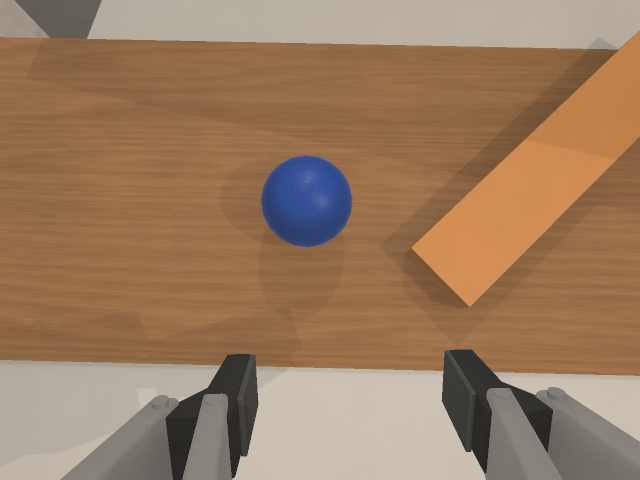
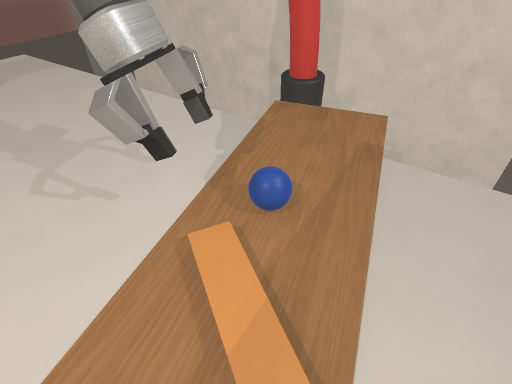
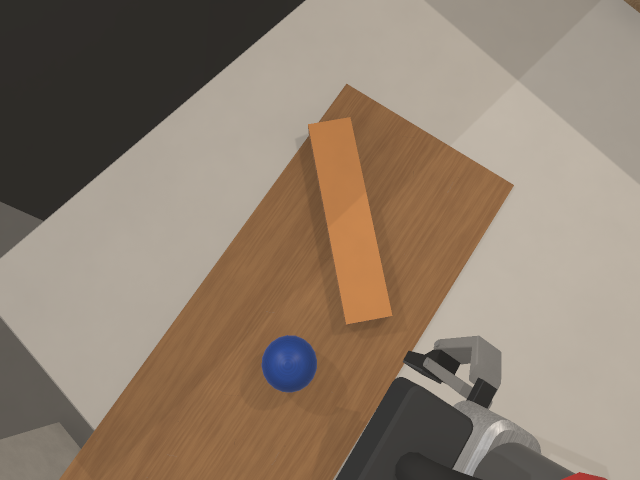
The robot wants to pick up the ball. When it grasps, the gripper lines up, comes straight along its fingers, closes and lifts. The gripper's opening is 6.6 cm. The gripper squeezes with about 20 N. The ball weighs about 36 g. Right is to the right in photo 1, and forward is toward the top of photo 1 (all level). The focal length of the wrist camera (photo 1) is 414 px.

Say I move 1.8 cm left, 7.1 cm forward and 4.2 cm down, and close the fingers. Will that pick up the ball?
No

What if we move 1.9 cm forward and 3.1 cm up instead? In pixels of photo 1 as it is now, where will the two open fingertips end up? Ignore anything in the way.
(243, 326) and (469, 321)

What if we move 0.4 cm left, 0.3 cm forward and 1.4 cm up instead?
(239, 375) and (443, 371)

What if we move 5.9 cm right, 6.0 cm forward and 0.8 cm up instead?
(420, 209) and (600, 205)

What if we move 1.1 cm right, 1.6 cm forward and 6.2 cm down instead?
(297, 330) and (427, 328)

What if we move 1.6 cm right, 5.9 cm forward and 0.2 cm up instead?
(302, 216) and (477, 212)

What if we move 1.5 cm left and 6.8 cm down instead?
(247, 361) and (375, 359)

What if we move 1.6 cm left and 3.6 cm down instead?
(233, 368) and (383, 365)
